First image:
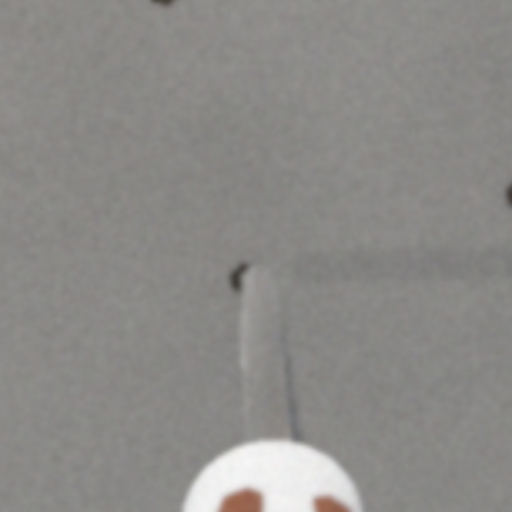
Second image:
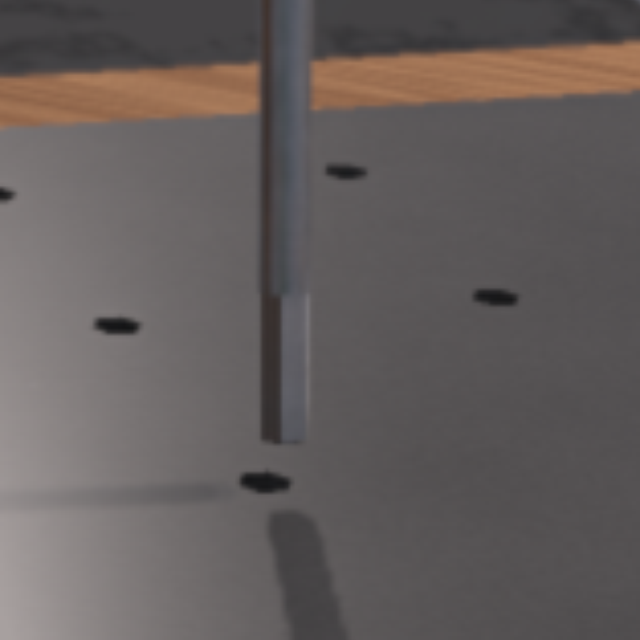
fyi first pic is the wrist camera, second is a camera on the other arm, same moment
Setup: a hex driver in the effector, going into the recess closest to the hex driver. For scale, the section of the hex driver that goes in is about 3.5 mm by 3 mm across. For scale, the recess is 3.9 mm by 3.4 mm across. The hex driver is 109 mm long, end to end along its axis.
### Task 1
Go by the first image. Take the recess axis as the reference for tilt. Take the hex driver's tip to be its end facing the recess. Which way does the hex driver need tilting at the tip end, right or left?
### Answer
Left
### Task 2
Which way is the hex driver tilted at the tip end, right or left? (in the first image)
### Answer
Right
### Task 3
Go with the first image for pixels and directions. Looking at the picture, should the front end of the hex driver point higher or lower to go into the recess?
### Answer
lower
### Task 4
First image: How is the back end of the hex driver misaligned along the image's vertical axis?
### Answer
Tilted down
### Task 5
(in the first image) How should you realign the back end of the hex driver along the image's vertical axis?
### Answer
Tilt it up
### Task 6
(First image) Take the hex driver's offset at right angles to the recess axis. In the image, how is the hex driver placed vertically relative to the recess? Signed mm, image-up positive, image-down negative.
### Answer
+1.0 mm
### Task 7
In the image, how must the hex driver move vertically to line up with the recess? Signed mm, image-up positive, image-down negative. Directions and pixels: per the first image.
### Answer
-1.0 mm
